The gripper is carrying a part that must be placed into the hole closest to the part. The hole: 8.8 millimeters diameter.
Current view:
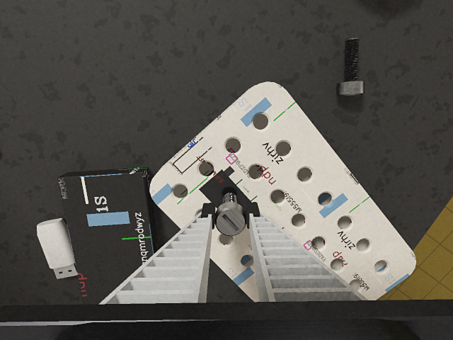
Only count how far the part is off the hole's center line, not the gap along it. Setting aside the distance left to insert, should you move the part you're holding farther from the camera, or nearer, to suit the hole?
Nearer
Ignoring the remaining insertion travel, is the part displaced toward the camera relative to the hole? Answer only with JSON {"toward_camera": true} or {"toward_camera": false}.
{"toward_camera": false}
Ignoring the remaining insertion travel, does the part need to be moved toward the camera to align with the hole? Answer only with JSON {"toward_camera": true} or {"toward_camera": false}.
{"toward_camera": true}
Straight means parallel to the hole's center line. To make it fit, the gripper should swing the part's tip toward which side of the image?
Left
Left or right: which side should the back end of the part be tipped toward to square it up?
Right
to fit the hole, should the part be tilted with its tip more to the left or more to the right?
left
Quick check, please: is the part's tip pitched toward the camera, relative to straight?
Yes
